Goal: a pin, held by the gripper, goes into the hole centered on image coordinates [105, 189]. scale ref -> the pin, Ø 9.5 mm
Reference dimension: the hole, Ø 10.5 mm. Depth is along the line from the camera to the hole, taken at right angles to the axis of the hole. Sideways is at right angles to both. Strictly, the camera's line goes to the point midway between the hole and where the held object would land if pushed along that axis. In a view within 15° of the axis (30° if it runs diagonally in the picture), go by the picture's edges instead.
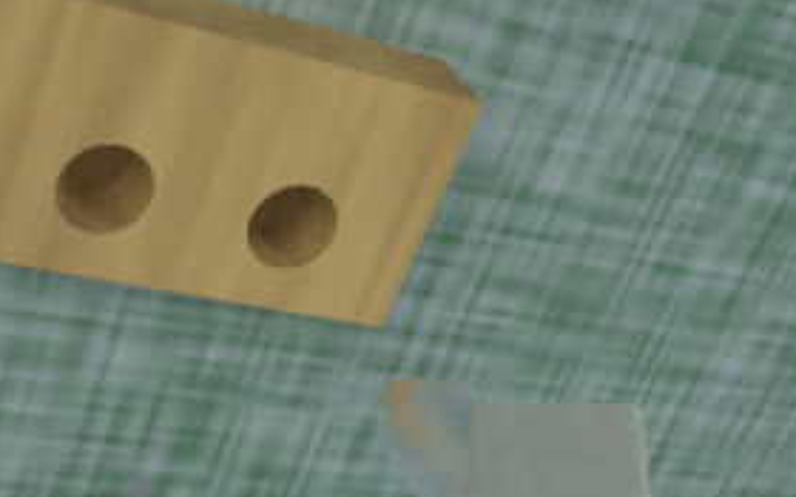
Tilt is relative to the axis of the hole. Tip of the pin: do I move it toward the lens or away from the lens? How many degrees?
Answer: Away from the lens, 4°
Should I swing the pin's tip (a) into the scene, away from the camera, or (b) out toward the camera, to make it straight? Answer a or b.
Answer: a
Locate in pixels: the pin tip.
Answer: (400, 395)
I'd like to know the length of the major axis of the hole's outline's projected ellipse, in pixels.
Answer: 102 px
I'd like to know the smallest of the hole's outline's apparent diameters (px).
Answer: 88 px
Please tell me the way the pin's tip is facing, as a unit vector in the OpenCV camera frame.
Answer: [-0.49, -0.52, 0.70]
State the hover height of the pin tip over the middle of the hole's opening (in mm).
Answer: 43.2 mm
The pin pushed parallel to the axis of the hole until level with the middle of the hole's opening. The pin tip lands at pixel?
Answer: (253, 164)
